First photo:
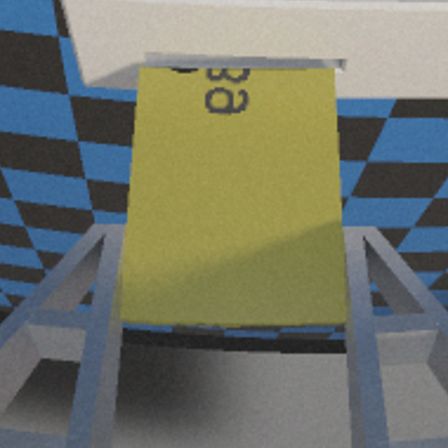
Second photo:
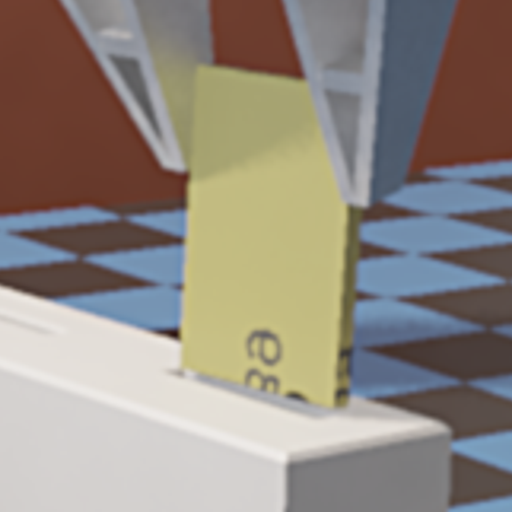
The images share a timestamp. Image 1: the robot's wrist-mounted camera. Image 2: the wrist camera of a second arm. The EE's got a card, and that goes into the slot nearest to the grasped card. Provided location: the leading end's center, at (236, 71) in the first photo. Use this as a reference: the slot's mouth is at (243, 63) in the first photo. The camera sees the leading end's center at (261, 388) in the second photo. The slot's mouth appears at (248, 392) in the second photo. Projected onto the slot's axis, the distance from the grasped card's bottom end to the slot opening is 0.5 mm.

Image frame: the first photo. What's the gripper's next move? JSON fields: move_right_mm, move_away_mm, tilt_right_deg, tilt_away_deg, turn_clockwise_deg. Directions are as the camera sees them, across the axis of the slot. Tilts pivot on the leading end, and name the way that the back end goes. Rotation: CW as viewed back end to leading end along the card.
{"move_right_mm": 0.8, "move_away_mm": -1.2, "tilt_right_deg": -1, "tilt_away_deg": -4, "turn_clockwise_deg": 2}
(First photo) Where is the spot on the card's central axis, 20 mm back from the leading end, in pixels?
(234, 224)
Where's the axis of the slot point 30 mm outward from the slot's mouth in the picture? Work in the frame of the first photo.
(234, 298)
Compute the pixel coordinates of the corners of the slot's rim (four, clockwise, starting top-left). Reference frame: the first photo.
(143, 53), (343, 60), (341, 71), (145, 64)
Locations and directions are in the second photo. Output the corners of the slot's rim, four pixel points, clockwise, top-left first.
(165, 371), (184, 367), (335, 415), (315, 419)
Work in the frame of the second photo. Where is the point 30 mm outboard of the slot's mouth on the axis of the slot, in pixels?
(254, 103)
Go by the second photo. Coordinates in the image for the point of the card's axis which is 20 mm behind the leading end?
(274, 194)
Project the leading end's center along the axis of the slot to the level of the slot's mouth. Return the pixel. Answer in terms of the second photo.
(261, 392)
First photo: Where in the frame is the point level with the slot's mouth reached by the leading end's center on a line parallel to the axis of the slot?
(237, 68)
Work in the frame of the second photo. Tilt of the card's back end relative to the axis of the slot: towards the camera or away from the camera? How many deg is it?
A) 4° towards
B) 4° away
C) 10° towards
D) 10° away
B
